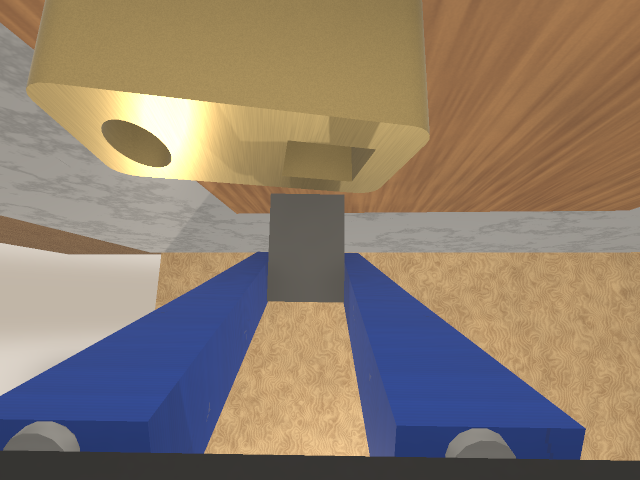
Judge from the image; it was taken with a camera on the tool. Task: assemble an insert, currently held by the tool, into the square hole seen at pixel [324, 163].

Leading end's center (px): (308, 203)
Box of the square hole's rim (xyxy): [281, 140, 376, 181]
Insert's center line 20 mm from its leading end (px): (307, 259)
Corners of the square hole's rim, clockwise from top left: (287, 140), (376, 149), (351, 181), (281, 175)
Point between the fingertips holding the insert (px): (308, 268)
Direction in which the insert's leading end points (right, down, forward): [0.01, -0.99, 0.14]
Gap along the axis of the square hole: 6.3 mm
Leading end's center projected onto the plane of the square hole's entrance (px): (309, 186)
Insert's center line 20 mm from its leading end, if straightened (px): (307, 258)

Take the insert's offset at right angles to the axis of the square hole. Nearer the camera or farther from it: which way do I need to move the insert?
Nearer the camera.

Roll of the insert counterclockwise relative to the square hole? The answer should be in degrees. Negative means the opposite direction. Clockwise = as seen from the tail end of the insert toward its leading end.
10

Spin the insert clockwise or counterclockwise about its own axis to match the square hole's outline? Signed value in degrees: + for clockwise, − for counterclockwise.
10

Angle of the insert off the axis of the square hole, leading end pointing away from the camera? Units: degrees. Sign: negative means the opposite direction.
-3

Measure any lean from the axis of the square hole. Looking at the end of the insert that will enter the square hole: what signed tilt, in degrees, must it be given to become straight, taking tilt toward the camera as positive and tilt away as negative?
-3°
